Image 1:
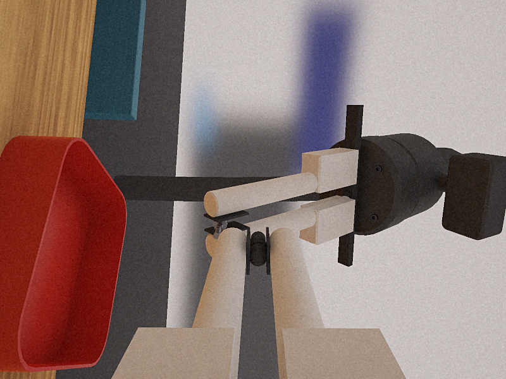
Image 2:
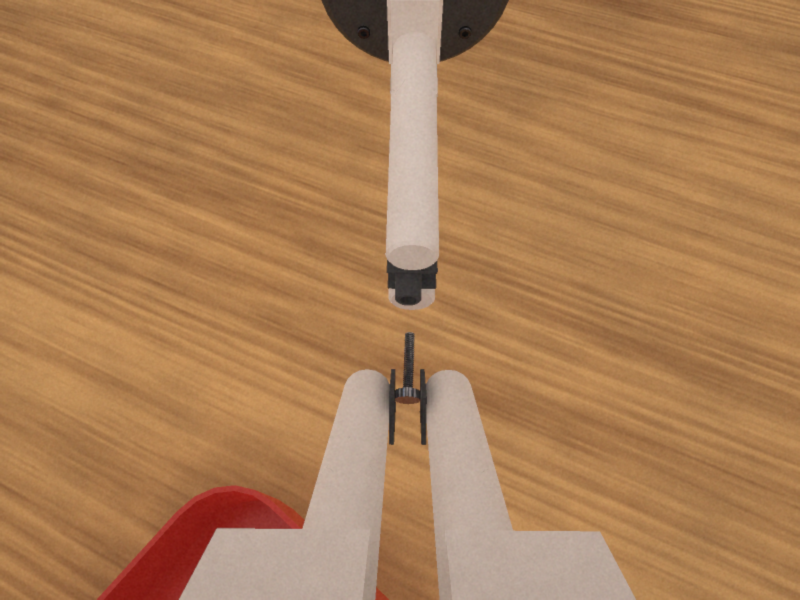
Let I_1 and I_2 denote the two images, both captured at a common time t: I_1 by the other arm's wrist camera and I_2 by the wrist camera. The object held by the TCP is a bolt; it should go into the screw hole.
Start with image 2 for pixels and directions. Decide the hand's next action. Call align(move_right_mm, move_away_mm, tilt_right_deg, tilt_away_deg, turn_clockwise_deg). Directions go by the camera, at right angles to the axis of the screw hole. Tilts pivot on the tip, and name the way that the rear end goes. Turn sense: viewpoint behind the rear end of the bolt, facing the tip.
align(-0.6, -19.6, 1, 0, 0)
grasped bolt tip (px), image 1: (216, 236)
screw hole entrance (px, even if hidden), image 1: (258, 237)
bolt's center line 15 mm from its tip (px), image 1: (219, 226)
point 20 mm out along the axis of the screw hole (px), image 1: (258, 223)
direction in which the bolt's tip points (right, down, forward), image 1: [-0.01, 0.22, -0.98]
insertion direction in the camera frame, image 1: [-0.01, 0.24, -0.97]
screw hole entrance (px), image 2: (408, 300)
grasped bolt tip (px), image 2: (409, 333)
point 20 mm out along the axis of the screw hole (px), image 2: (407, 373)
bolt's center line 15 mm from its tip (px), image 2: (408, 383)
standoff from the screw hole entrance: 0.8 mm
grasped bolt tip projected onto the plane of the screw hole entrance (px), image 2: (409, 331)
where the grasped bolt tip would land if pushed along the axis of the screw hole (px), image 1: (216, 236)
